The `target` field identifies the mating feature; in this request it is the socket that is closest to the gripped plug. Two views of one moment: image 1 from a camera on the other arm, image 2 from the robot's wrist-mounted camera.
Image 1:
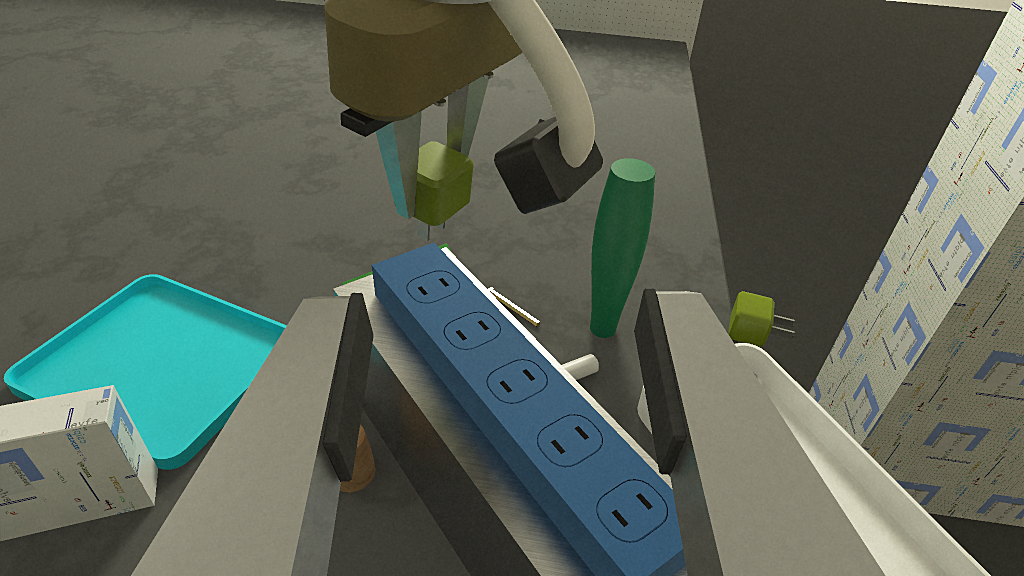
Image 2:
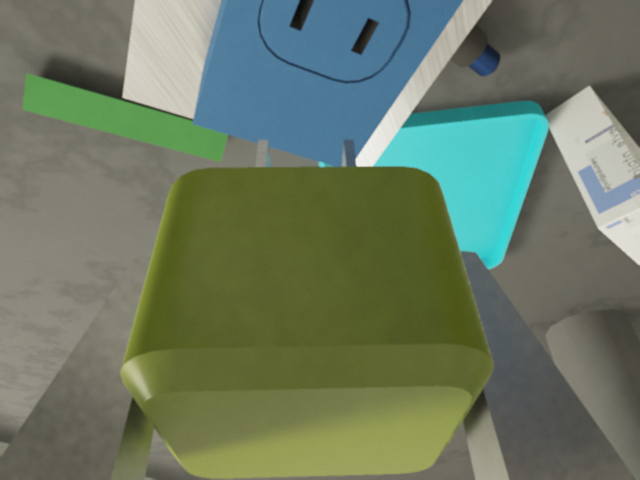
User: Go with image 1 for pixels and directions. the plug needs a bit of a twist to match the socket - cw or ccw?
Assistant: cw

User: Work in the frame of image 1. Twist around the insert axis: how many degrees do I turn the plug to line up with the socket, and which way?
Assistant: 23°, clockwise

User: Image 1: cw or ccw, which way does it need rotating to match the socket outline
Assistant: cw

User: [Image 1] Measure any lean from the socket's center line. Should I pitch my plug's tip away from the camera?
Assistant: No.

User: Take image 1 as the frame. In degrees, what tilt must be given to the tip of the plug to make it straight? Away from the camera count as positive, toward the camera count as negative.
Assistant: -3°

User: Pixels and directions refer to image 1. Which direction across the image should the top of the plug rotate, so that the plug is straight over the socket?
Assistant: Left

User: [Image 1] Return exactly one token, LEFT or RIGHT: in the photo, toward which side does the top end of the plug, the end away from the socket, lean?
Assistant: RIGHT

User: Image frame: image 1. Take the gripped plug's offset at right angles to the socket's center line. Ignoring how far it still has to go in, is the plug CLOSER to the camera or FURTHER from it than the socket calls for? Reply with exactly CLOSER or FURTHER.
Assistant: FURTHER

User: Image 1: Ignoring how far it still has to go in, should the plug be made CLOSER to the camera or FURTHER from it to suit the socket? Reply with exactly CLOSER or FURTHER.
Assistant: CLOSER
